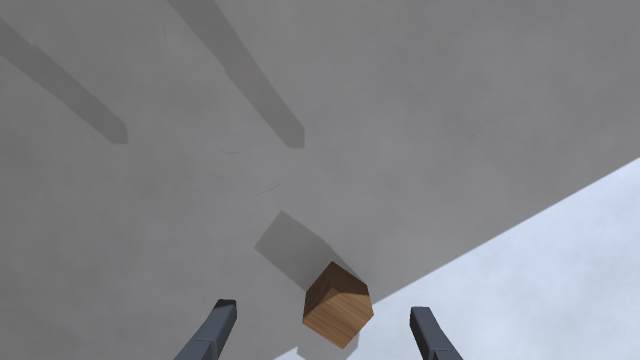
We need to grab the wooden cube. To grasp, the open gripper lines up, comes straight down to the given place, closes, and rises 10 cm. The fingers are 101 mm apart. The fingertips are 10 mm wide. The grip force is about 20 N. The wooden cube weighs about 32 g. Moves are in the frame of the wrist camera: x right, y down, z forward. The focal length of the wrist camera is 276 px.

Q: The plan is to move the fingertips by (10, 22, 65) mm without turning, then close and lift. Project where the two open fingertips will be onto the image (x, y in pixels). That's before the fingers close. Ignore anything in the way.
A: (273, 298) and (396, 303)

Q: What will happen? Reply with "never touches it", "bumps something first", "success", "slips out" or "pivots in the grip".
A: success
